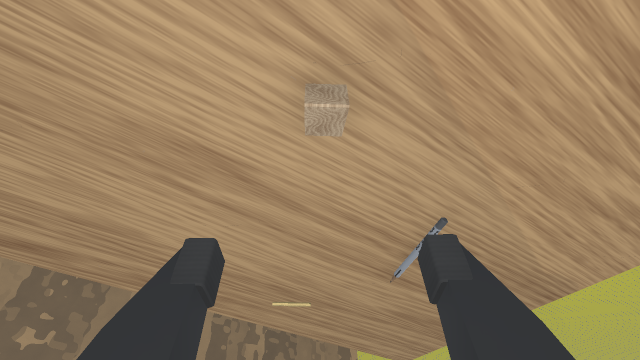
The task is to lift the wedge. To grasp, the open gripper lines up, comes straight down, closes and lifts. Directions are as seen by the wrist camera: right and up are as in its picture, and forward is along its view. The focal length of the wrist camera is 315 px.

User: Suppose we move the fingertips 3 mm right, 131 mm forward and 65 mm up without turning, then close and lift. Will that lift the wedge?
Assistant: Yes

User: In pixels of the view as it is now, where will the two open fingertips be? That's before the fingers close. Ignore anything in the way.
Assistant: (281, 122) and (367, 120)

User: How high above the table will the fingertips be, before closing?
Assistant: 9 mm

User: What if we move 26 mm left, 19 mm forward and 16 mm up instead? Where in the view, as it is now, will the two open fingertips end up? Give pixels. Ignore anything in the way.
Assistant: (168, 196) and (335, 194)

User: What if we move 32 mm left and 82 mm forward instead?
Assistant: (211, 218) and (321, 217)

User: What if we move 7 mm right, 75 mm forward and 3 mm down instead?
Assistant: (275, 225) and (389, 223)

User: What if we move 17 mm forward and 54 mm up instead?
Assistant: (235, 97) and (405, 95)

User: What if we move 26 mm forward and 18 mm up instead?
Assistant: (241, 190) and (399, 188)

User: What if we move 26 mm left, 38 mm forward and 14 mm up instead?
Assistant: (189, 199) and (333, 197)

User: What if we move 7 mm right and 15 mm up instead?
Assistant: (243, 204) and (442, 201)
